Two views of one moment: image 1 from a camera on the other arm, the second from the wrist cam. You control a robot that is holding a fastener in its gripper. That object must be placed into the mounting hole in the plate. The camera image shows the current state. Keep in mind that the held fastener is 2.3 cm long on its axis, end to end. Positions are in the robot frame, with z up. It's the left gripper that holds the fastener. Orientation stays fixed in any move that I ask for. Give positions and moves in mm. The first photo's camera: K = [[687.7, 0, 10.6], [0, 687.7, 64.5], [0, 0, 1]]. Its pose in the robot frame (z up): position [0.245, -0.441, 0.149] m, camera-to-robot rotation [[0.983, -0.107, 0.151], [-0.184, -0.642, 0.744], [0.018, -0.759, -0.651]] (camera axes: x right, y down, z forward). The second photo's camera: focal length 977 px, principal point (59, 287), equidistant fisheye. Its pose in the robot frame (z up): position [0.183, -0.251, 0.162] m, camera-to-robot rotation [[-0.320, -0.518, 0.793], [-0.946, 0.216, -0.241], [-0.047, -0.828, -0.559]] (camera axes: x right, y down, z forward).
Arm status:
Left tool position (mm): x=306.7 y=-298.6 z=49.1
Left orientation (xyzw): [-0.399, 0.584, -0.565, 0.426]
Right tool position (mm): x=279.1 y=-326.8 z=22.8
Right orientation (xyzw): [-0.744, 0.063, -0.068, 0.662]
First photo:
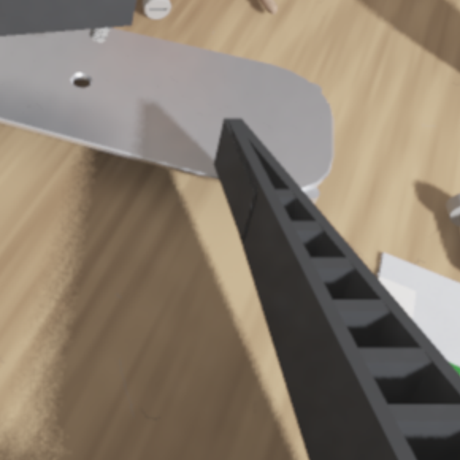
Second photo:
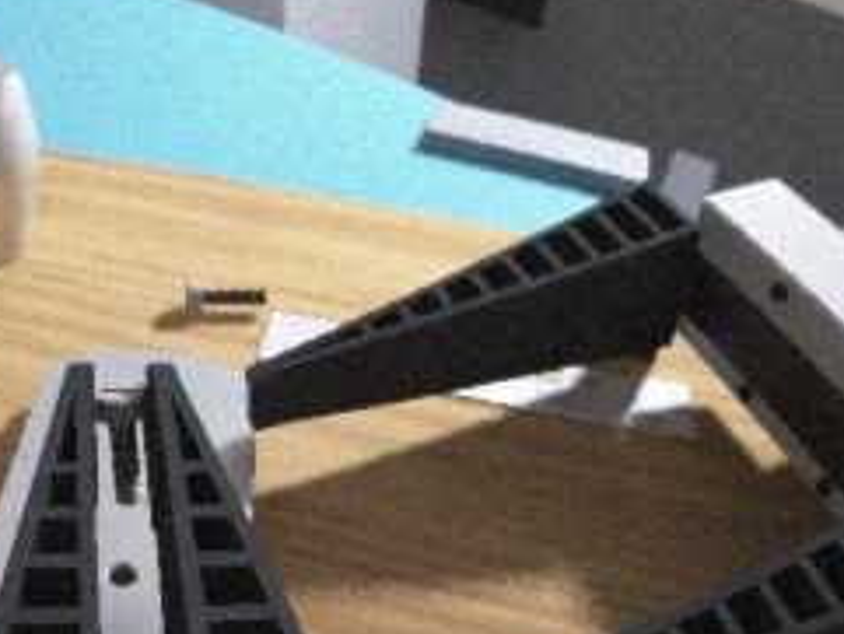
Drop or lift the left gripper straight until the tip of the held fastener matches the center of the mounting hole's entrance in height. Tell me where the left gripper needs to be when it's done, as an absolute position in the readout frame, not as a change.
x=306.7 y=-298.6 z=31.0
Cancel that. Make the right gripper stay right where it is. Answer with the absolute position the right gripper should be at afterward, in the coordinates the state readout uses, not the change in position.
x=279.1 y=-326.8 z=22.8
